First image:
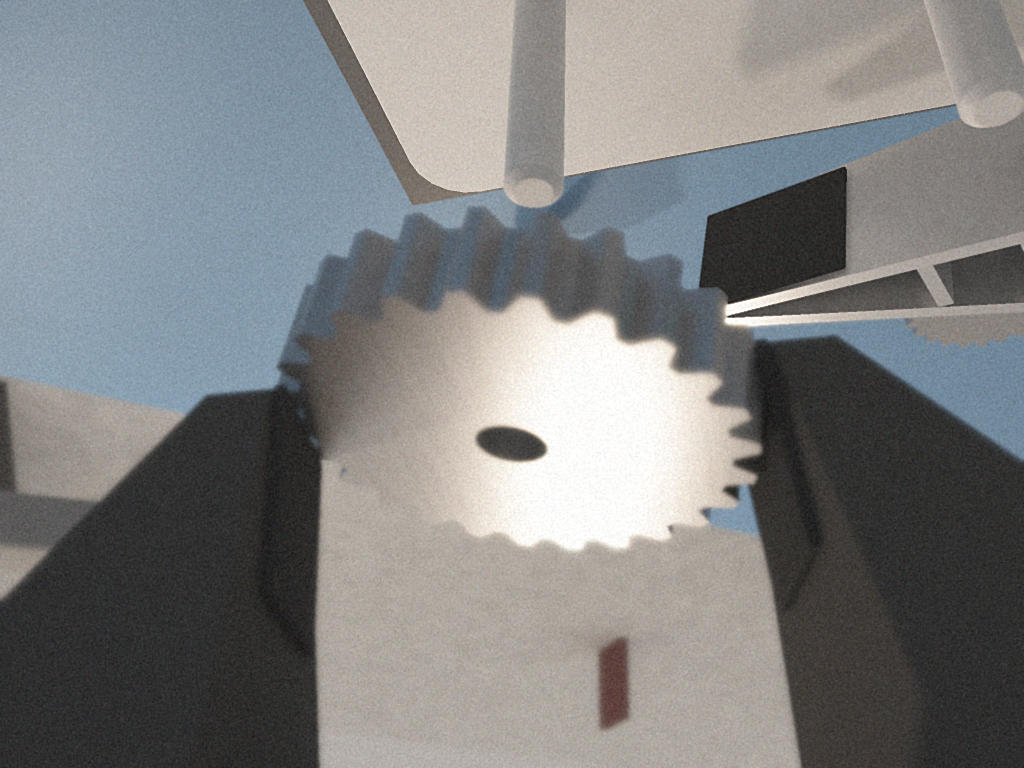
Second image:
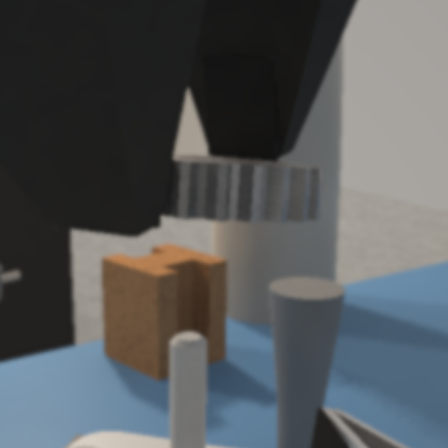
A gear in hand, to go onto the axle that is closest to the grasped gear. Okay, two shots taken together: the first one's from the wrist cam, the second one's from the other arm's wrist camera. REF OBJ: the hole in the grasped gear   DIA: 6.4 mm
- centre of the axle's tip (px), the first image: (533, 193)
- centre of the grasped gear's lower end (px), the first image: (526, 368)
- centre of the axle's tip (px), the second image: (188, 336)
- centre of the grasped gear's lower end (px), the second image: (192, 207)
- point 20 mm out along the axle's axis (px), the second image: (189, 218)
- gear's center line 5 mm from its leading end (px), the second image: (194, 175)
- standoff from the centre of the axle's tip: 22.0 mm
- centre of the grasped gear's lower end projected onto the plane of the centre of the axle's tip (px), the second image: (192, 337)
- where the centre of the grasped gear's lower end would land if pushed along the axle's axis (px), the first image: (533, 188)

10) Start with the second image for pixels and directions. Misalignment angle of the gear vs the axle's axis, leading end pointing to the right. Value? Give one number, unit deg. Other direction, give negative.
-3.5

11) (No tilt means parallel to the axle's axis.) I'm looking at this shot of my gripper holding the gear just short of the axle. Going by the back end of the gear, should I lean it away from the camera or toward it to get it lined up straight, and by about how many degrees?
Toward the camera, 6.4°

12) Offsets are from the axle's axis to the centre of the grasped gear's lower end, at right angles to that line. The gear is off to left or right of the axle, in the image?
Right

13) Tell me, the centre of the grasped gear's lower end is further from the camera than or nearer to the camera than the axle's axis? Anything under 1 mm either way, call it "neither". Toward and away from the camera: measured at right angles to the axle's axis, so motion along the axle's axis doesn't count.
neither
